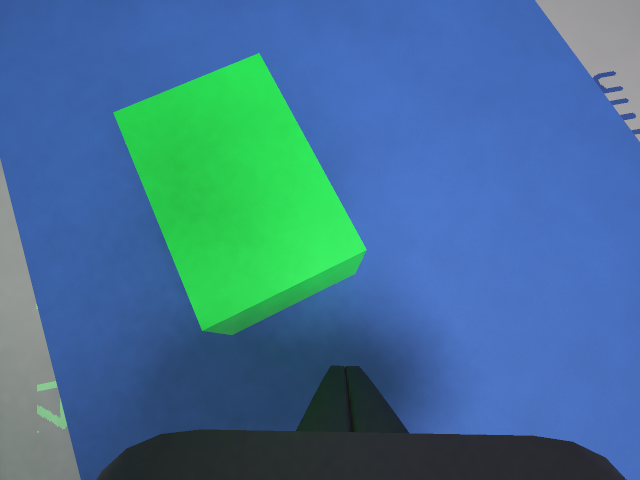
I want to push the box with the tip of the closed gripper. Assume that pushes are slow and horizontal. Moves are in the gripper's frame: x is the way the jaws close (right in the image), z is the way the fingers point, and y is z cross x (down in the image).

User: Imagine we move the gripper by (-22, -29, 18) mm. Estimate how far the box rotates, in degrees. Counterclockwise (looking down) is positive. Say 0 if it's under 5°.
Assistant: 0

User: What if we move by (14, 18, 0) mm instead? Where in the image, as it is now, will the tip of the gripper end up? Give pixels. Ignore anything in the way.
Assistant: (385, 417)

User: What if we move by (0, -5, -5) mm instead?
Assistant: (346, 365)

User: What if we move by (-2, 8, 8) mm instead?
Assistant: (337, 376)

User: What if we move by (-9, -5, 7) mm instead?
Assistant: (317, 344)

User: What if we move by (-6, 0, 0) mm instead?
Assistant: (325, 370)
